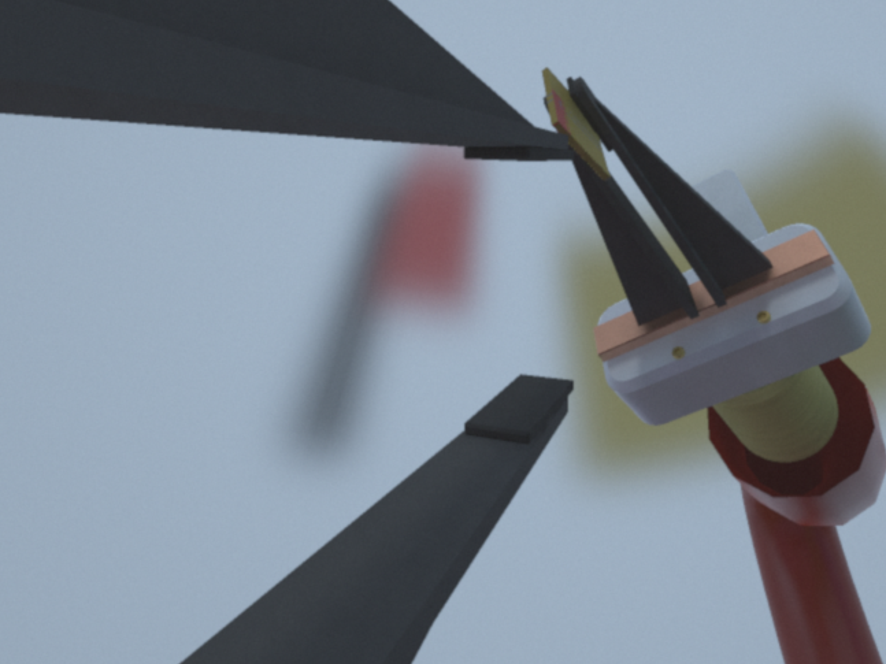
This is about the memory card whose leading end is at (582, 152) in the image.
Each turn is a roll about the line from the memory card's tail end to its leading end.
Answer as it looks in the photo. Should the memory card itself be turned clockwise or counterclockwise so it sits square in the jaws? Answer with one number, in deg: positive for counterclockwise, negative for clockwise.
-7

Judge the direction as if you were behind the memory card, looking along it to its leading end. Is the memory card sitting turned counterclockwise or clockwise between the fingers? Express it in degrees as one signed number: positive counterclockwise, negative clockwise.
-7

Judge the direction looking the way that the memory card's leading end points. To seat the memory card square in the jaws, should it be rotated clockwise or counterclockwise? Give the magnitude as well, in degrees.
counterclockwise, 7 deg
